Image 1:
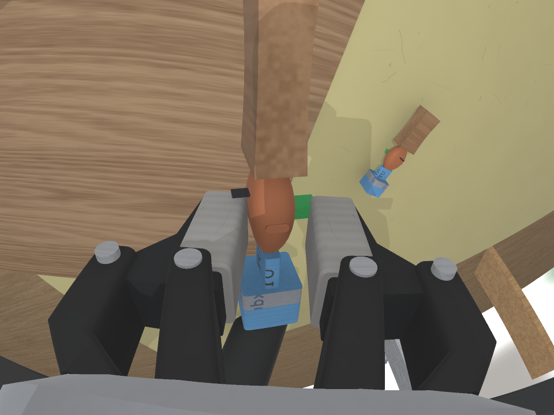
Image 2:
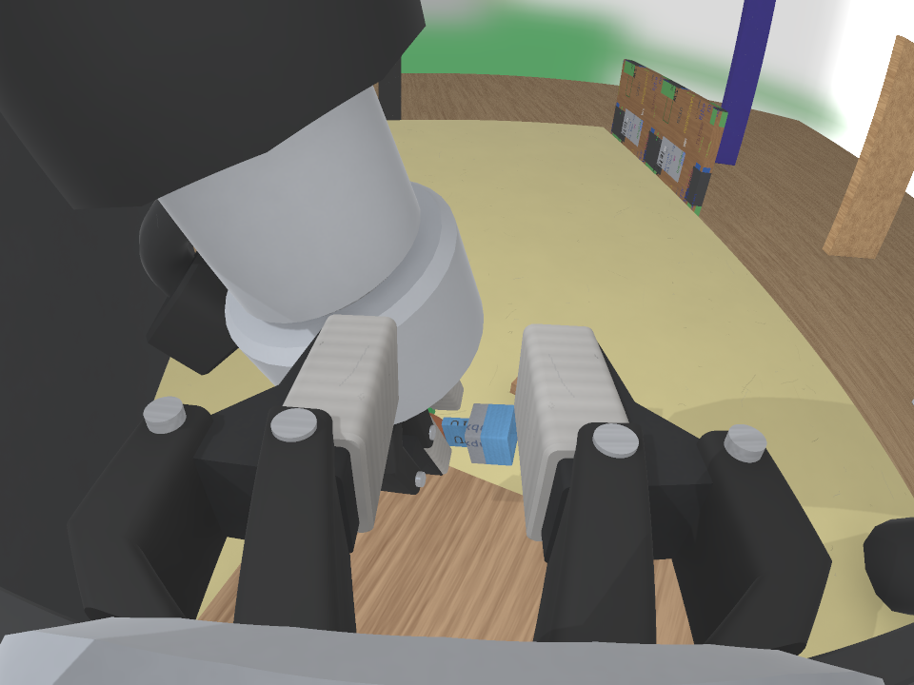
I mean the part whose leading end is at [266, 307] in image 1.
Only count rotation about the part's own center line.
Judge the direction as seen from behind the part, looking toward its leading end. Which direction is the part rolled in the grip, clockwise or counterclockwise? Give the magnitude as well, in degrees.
15° counterclockwise
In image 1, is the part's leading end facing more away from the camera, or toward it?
away
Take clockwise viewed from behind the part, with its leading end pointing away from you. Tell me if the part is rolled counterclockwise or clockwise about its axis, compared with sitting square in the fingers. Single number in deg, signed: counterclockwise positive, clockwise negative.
15
